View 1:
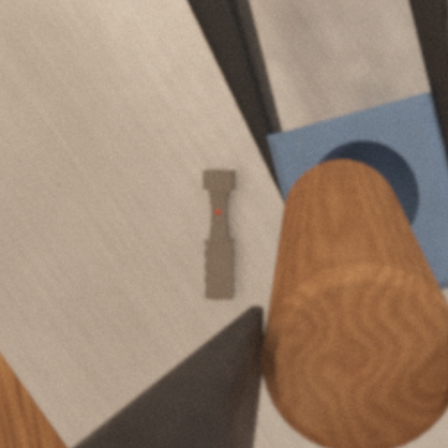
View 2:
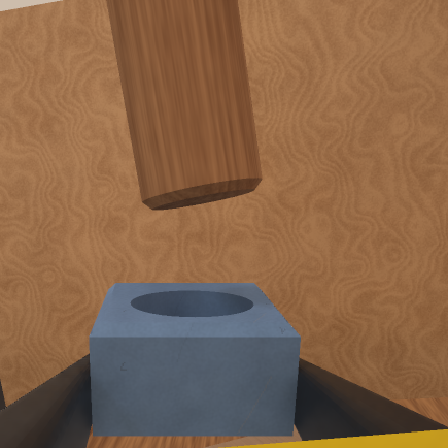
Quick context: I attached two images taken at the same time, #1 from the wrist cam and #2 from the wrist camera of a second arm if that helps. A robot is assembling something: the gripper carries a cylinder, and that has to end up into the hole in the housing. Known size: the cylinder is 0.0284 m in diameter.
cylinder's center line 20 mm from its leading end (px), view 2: (188, 110)
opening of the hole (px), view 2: (191, 302)
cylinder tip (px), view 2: (202, 200)
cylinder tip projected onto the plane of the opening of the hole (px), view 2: (200, 300)
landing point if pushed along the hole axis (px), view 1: (356, 208)
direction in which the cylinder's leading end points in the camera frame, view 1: [-0.01, -0.30, 0.96]
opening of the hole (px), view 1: (362, 197)
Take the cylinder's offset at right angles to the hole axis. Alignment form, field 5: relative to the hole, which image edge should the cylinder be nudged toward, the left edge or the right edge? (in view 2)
Left edge
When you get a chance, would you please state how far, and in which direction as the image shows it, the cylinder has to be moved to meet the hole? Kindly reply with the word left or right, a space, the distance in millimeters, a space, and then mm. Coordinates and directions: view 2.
left 2.1 mm
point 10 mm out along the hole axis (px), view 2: (192, 261)
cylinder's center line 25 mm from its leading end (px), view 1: (344, 237)
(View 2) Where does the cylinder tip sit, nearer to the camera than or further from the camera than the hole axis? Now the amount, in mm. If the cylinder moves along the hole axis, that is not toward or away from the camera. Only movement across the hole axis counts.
further, 2.5 mm
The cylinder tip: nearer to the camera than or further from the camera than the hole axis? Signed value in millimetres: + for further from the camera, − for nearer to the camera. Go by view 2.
2.5
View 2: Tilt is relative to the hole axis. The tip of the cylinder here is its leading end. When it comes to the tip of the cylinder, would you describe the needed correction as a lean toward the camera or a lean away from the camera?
Away
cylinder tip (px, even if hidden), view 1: (340, 217)
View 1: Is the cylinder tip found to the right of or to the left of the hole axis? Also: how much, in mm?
left, 1.6 mm
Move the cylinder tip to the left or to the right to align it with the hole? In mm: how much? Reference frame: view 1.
right, 1.6 mm
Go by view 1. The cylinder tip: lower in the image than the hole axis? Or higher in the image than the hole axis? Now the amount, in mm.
lower, 2.9 mm
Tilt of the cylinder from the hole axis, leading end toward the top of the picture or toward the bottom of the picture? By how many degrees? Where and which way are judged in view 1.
up, 5°
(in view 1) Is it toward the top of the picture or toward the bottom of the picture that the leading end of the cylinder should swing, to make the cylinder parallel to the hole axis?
down
